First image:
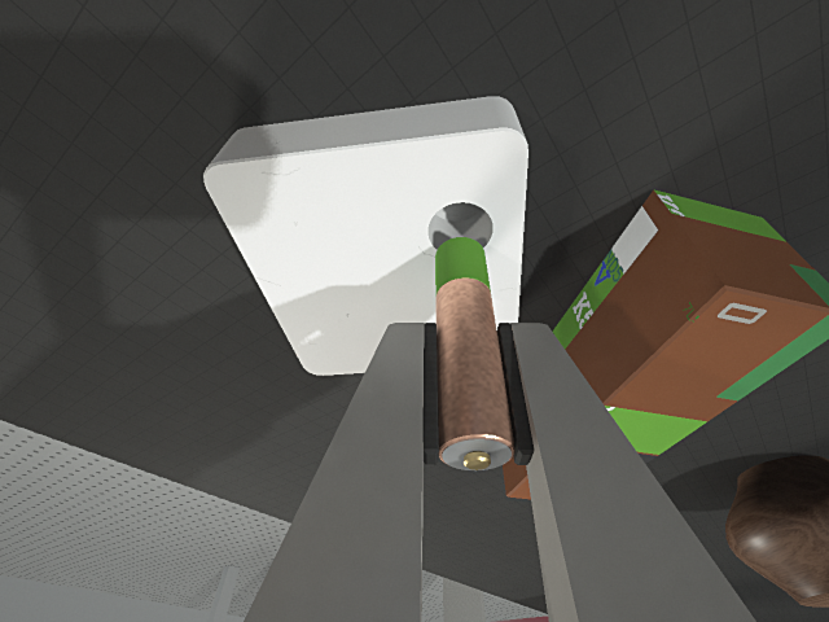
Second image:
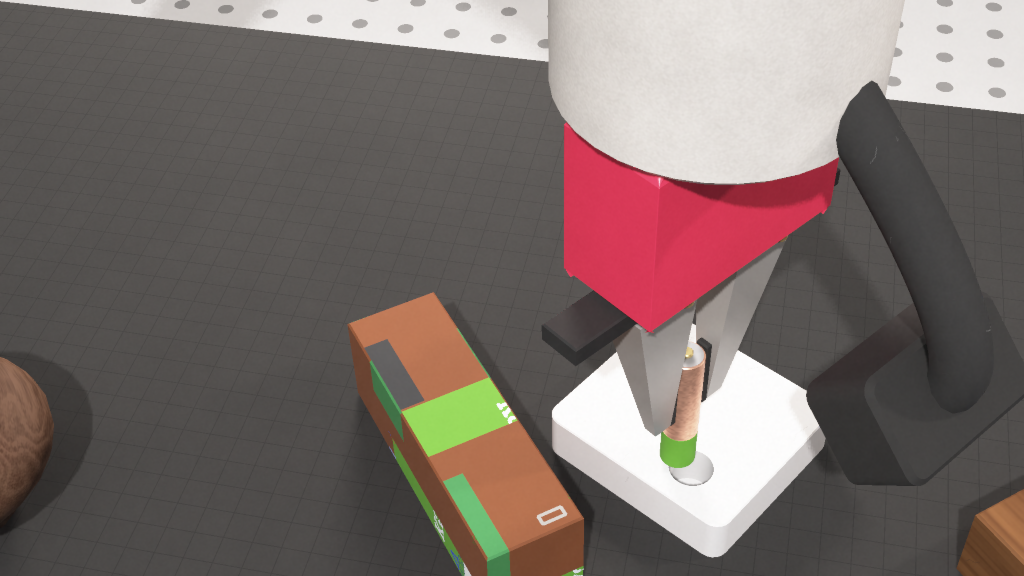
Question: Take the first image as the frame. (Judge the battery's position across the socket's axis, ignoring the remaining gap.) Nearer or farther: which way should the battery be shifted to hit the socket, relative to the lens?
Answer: Nearer

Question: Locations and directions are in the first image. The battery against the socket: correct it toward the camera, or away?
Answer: toward the camera

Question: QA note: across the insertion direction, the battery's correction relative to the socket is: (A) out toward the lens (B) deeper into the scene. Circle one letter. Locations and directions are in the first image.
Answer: A
